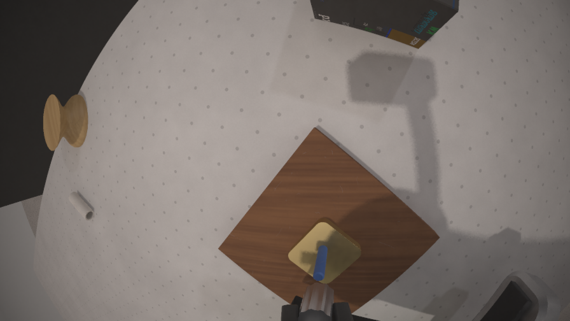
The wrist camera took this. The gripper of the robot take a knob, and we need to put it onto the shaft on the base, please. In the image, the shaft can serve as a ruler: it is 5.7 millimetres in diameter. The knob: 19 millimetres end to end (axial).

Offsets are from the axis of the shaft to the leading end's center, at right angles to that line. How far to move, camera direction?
2.5 mm toward the camera.

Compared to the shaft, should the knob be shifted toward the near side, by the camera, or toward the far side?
Toward the near side, 2.5 mm.

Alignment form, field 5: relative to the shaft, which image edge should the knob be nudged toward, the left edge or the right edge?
Left edge

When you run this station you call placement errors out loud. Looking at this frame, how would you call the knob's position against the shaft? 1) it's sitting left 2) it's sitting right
2

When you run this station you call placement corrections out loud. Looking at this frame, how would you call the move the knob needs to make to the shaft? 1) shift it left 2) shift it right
1
